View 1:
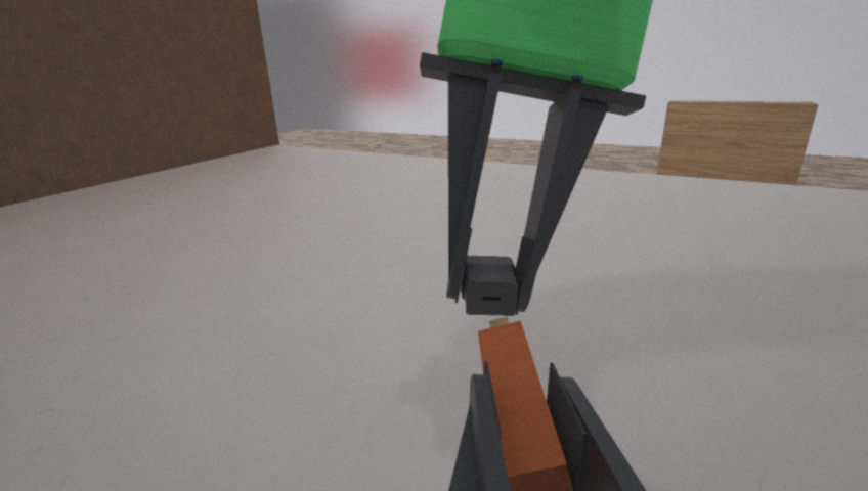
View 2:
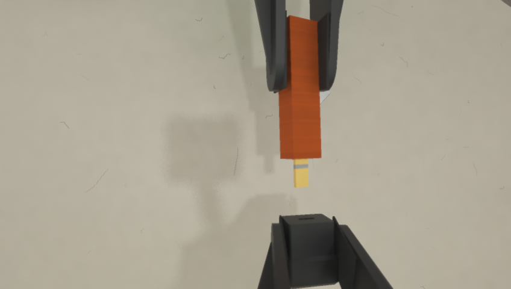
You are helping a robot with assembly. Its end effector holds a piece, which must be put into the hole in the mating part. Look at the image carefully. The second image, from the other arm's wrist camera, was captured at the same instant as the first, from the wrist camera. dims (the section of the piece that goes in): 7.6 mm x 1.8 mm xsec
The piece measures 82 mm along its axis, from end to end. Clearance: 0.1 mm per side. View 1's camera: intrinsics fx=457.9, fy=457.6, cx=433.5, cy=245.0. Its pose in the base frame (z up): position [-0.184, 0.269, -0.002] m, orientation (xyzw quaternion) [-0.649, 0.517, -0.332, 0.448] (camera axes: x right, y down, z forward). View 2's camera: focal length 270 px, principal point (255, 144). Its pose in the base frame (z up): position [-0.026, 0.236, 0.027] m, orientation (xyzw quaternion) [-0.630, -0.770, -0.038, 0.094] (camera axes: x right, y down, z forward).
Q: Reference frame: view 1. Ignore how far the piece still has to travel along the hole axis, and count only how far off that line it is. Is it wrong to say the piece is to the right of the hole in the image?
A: No
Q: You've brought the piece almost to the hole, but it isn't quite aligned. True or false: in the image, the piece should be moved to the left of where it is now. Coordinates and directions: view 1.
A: True
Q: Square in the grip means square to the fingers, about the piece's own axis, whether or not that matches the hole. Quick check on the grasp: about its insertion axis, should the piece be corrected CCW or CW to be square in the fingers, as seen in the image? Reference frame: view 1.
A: CW
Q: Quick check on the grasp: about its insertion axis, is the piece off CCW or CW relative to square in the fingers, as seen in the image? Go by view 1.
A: CCW
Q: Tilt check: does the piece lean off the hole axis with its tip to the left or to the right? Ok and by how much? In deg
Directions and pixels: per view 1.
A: 0.0 degrees
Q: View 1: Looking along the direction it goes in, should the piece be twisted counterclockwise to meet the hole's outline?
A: No.
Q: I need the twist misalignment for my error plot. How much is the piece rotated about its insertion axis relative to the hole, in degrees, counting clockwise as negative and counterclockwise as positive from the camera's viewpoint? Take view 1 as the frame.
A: 18.0°
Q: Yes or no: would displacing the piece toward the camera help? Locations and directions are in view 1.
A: Yes
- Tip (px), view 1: (498, 320)
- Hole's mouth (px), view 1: (491, 298)
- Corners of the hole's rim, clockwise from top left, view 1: (482, 296), (500, 297), (500, 301), (482, 300)
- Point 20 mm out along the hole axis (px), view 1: (496, 321)
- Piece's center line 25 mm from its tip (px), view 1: (506, 355)
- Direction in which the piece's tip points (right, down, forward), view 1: [0.02, -0.34, 0.94]
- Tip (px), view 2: (301, 186)
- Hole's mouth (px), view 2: (306, 218)
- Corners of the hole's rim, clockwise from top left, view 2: (298, 218), (313, 217), (314, 218), (299, 219)
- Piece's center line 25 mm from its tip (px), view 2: (300, 136)
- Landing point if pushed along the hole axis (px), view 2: (302, 217)
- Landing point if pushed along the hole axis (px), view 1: (494, 303)
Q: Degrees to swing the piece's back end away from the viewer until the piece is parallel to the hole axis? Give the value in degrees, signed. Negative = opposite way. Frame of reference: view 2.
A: 0.0
